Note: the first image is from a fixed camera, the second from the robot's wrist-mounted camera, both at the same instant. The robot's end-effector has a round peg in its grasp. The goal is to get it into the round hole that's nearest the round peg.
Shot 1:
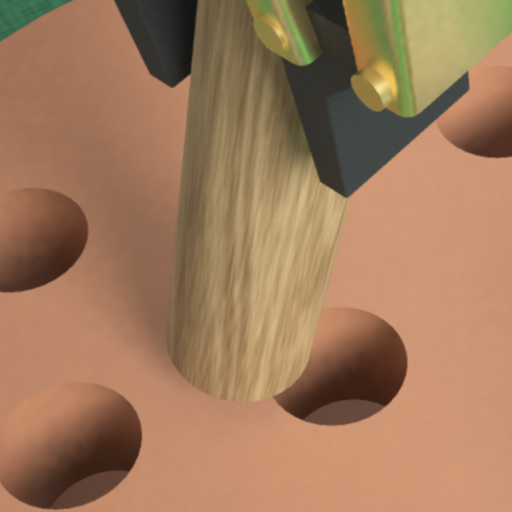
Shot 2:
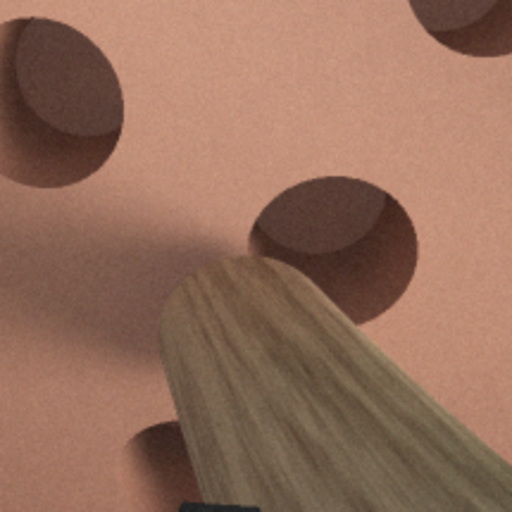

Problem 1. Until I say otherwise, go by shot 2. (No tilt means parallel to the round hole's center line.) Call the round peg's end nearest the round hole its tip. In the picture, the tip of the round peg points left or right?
left
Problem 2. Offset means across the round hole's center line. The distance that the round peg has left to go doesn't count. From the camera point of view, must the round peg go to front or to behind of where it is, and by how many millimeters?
To front, 9 mm
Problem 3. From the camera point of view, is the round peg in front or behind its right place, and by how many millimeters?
Behind, 9 mm
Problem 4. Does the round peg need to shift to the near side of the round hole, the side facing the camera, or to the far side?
near
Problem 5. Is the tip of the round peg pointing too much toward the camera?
No
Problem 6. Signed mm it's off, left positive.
14 mm
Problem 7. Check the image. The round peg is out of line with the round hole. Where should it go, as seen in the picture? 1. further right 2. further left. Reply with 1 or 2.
1
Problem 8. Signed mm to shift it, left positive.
-14 mm
